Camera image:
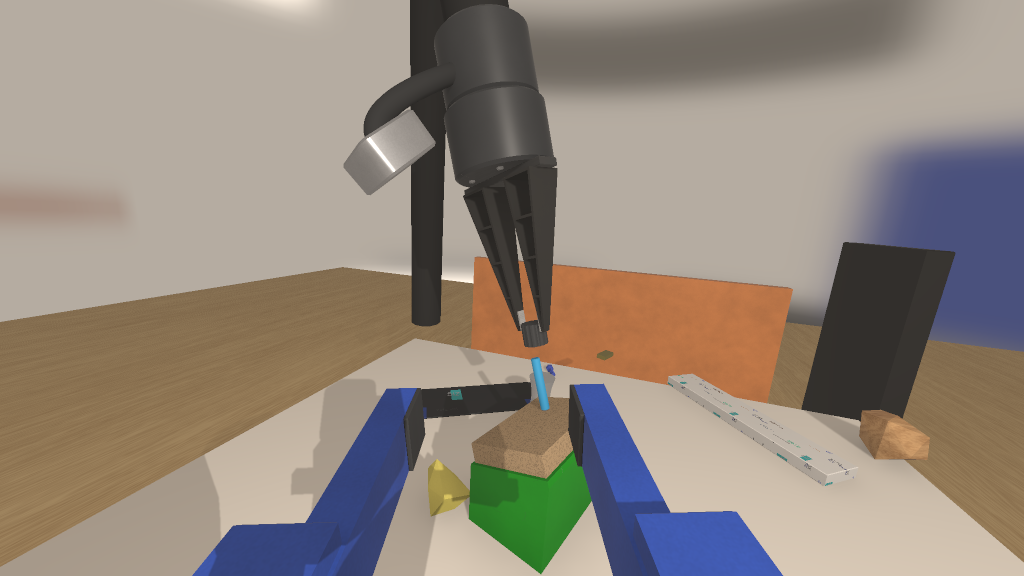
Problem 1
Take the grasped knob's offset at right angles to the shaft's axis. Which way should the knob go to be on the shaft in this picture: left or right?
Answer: left
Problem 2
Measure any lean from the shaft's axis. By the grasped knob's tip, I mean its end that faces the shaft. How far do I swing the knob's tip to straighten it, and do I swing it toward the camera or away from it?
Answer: 5°, toward the camera
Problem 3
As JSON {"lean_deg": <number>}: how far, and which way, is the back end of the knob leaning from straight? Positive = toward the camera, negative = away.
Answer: {"lean_deg": 5}
